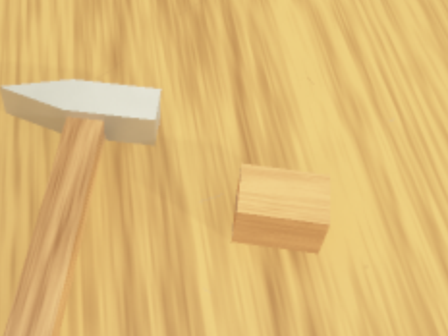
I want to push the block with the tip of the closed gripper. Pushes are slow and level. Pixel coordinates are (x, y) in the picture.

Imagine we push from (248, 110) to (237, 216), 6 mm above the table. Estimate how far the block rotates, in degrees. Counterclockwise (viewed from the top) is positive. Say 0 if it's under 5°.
66
